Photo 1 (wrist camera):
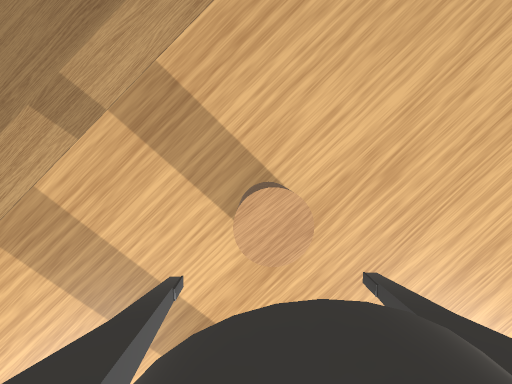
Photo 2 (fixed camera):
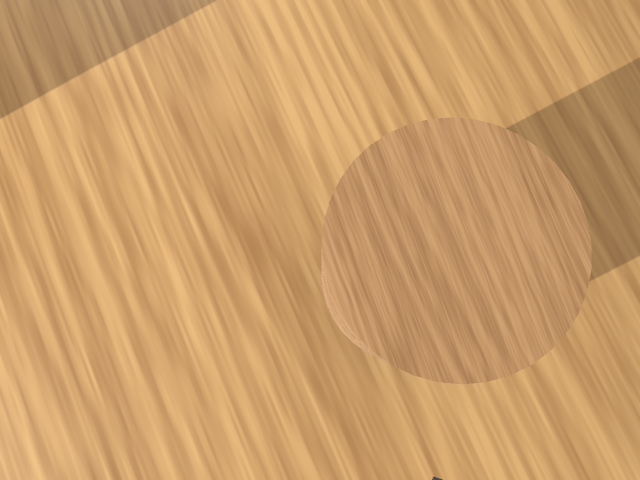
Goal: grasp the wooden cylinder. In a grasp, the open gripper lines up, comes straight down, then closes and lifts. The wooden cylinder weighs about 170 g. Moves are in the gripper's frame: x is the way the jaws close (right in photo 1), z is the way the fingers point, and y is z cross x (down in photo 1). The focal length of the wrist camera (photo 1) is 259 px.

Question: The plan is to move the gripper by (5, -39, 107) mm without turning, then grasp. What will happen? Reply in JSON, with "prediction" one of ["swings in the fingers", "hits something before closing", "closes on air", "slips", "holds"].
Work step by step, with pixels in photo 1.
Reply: Open fingertips: (218, 189) and (320, 187)
Their height above the table: 54 mm
Way in: clear.
The fingers overlap it by 27 mm from their tips.
They meet a corner or a slope.
That's too steep for friction to hold.
Answer: {"prediction": "slips"}

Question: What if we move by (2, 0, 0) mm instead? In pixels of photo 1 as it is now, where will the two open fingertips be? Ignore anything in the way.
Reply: (186, 280) and (365, 277)

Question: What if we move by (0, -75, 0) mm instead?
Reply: (177, 135) and (366, 132)

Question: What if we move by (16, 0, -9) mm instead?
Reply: (211, 288) and (403, 284)

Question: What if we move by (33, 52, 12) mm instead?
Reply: (249, 355) and (408, 352)

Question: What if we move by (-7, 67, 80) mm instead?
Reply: (202, 314) and (312, 312)

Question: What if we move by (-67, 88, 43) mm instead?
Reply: (110, 375) and (241, 372)

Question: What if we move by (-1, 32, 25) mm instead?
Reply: (195, 312) and (343, 309)
